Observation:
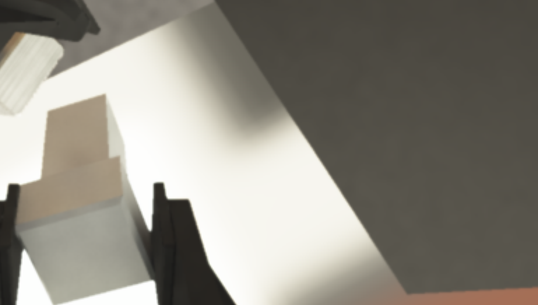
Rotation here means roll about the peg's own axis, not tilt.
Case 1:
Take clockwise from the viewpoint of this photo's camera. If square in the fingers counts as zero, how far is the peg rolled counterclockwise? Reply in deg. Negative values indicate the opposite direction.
+19.0
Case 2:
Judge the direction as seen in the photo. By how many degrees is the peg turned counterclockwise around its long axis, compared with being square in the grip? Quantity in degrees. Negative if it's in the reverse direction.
+19.0
